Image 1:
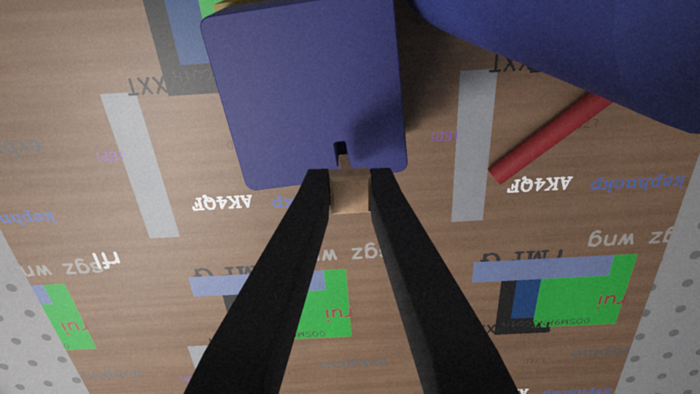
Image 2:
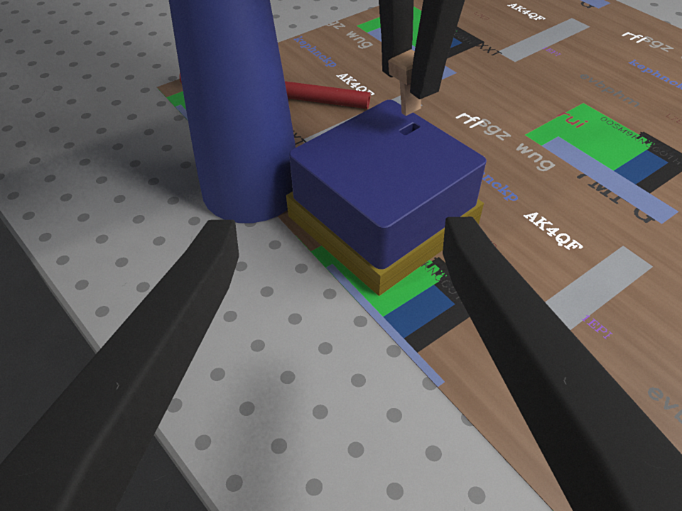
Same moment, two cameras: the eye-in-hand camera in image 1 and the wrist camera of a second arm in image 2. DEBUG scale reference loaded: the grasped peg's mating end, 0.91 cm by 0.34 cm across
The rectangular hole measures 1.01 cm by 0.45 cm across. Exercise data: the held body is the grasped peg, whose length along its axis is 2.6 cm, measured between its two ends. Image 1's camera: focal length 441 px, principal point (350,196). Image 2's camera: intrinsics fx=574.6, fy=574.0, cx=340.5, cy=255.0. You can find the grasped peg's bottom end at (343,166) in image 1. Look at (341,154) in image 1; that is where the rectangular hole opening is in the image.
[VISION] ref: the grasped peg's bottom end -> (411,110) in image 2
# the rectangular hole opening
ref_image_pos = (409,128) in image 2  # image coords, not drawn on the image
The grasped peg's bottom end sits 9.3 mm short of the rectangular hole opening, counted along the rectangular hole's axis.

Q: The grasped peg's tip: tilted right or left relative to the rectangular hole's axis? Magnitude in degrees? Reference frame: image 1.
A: Left, 5.6°
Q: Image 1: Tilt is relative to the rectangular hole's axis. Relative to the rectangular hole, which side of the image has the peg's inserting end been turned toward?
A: Left
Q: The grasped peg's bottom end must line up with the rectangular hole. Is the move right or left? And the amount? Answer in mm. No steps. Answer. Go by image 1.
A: Left, 0.8 mm
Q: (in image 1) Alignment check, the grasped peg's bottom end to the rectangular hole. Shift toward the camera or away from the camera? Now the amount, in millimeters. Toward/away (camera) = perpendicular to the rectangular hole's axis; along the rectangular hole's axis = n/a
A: Toward, 0.7 mm
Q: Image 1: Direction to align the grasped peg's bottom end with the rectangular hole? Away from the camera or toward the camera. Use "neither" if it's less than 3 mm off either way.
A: neither
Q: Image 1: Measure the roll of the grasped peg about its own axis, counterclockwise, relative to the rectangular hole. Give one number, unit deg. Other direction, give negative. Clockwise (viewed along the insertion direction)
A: -7.3
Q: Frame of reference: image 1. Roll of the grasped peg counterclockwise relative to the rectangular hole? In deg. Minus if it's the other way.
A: -7.3
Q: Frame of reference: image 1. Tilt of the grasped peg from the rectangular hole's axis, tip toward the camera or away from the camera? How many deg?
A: Away, 4.7°
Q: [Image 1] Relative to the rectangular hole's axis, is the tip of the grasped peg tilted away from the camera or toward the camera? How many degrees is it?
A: Away, 4.7°
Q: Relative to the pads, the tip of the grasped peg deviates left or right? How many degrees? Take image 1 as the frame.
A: Left, 5.8°
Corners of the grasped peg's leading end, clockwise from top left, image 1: (338,154), (348,154), (348,177), (339,178)
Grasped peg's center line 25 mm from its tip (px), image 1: (350,195)
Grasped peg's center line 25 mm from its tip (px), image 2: (408,60)
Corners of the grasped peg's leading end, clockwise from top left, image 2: (401,112), (416,105), (421,108), (405,116)
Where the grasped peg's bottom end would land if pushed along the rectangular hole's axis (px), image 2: (409,127)
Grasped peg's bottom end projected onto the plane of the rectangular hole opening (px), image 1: (343,155)
